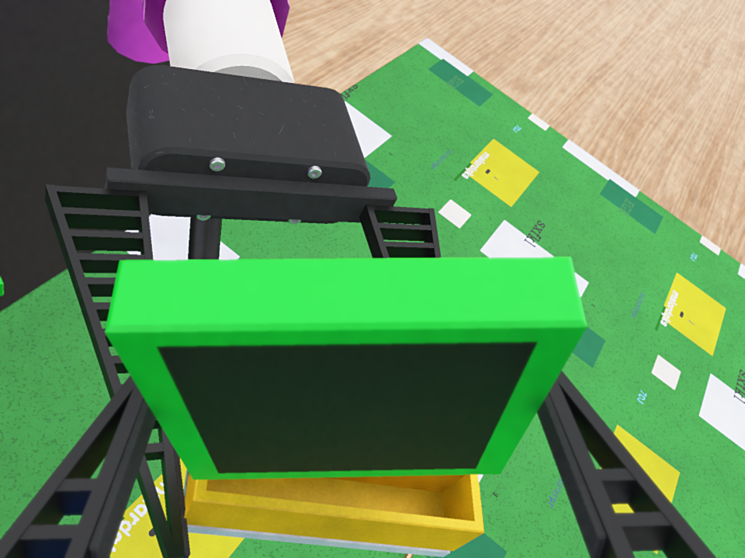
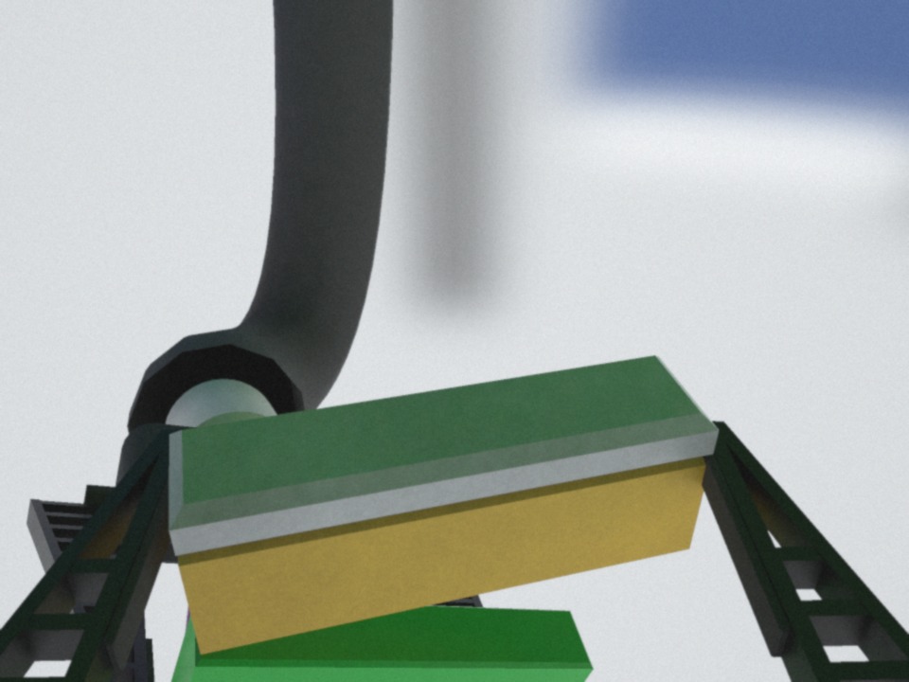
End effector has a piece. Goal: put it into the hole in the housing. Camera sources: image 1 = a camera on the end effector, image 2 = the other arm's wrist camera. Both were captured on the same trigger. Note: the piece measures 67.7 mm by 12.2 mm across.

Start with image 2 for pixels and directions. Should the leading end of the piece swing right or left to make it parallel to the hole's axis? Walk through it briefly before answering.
Leading end at [407, 632]
10 mm back along its center line: [389, 668]
If it were straight, that would be at [408, 669]
The difference has a component of 19.5 px left
At about 5.87 px/mm, that's 19.5 / 5.87 = 3.3 mm
Its back end leans asin(3.3 / 10) = 19° that way, so its leading end points right
Answer: left

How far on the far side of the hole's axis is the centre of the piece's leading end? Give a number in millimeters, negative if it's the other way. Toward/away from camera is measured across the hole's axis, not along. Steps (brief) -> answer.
Image 2: leading end at [407, 632], hole at [445, 553]
Image 1: leading end at [347, 451], hole at [348, 480]
Let g be the gap along the axis, d the offset away from image 2's camera, and s the offset to the right in image 2
s ≈ -6.1 mm
In image 2 it looks 12.6 mm out along the axis: 0.66 g - 0.75 d - 0.03 s = 12.6
In image 1 it looks -4.7 mm across the axis (right is positive): 0.82 d + 0.57 s = -4.7
Solving: g = 17.1 mm, d = -1.5 mm
Answer: -1.5

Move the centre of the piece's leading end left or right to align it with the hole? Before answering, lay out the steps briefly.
Leading end at [407, 632], hole at [445, 553]
Gap along the axis ≈ 17.1 mm
Pushed straight in, it lands at [405, 561]
Its miss has a component of 39.7 px left
Scale that way ≈ 6.51 px/mm
Offset = 39.7 / 6.51 = 6.1 mm
Answer: right

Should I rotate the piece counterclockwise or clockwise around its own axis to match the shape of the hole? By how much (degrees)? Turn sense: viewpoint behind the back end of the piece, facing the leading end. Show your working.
Across its leading end, its midline runs from [201, 627] to [579, 636]
Matched to the hole, that would run from [201, 633] to [577, 631]
So it's rolled about 2° counterclockwise
Answer: clockwise, 2°

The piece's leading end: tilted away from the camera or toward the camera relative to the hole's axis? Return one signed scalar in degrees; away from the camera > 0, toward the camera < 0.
1

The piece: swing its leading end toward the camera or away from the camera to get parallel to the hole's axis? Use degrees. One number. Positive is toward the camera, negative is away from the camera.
1

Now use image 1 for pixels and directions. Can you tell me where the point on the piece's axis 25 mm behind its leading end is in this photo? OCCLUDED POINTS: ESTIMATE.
[347, 407]

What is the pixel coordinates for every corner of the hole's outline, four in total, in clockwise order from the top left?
[213, 436], [470, 471], [475, 521], [206, 490]

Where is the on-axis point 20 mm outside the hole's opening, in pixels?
[378, 450]

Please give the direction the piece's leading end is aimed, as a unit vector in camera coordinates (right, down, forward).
[-0.03, 0.55, 0.84]

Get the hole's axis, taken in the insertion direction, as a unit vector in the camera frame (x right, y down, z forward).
[-0.35, 0.56, 0.75]

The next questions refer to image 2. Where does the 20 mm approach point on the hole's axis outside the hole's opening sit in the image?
[444, 635]

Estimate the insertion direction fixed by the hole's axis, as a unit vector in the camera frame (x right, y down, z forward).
[0.01, -0.82, -0.57]

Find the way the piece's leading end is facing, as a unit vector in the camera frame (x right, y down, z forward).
[0.34, -0.79, -0.51]

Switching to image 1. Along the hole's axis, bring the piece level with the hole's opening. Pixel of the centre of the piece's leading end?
[324, 477]

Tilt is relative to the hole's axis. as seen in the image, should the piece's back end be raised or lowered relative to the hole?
it should be raised.
